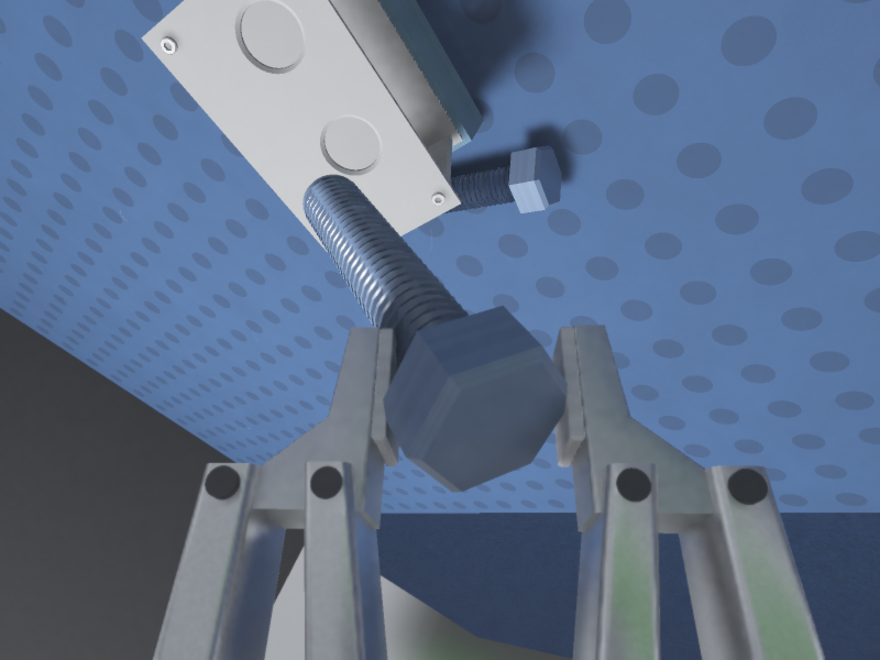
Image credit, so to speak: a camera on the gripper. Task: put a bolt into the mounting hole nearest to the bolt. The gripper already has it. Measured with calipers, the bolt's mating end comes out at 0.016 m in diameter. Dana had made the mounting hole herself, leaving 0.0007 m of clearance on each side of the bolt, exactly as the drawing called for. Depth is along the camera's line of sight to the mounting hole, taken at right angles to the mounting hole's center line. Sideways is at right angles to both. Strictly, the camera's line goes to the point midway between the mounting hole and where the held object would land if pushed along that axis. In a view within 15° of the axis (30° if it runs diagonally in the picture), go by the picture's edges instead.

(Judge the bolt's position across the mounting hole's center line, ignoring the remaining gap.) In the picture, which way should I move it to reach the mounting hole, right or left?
left

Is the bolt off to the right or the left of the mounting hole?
It's off to the right.

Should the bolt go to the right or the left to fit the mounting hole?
It should go to the left.

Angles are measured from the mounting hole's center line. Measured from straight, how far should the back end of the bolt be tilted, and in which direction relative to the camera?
16°, away from the camera

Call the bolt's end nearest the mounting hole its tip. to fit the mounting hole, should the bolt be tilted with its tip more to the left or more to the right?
right

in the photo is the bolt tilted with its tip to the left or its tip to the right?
left

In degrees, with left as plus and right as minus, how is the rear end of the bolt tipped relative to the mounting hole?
-23°
